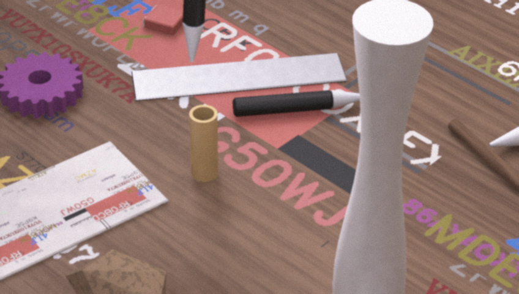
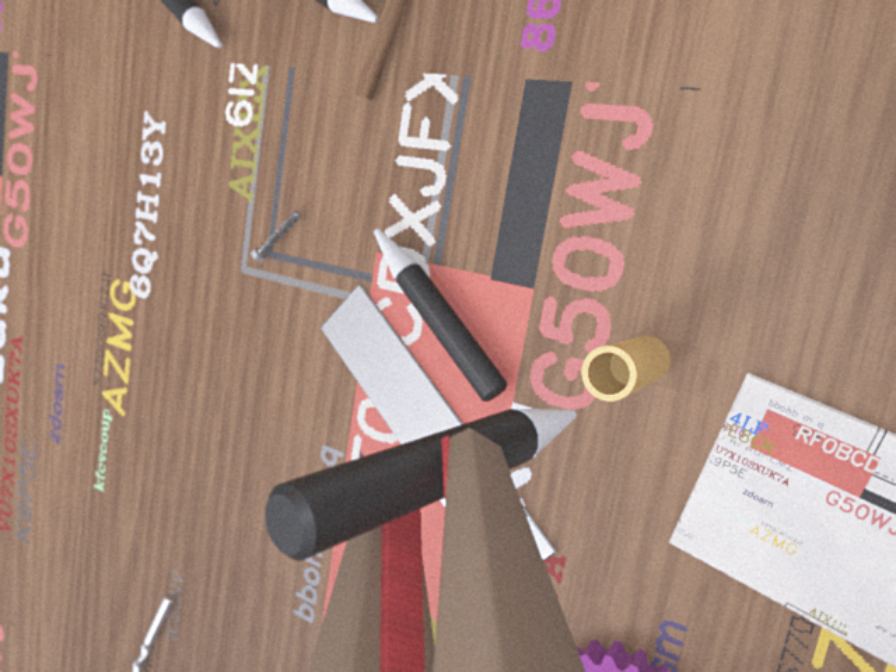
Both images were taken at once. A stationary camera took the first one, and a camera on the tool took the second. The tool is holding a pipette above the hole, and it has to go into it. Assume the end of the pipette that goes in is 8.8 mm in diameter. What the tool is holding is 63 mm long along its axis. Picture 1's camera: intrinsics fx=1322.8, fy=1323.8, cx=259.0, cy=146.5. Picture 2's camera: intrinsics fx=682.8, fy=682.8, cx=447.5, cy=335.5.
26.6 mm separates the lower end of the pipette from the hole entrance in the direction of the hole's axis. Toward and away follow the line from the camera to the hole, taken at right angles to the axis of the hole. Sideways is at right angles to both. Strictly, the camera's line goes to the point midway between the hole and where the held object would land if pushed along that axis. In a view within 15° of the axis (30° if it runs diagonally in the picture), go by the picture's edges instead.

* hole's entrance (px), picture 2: (608, 373)
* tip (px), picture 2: (571, 414)
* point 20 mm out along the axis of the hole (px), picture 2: (577, 385)
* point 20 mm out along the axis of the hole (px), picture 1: (202, 76)
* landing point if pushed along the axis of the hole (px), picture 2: (613, 394)
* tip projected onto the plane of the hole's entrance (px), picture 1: (193, 111)
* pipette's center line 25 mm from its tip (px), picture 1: (194, 5)
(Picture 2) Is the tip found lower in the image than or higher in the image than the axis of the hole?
lower
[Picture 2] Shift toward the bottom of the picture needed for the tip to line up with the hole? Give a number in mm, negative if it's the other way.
-5
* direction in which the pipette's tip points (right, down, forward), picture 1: [-0.07, 0.87, 0.49]
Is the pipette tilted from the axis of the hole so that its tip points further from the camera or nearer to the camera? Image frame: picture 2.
nearer
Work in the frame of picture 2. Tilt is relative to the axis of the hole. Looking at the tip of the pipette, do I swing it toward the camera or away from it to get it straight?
Away
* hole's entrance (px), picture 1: (203, 113)
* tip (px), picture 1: (191, 61)
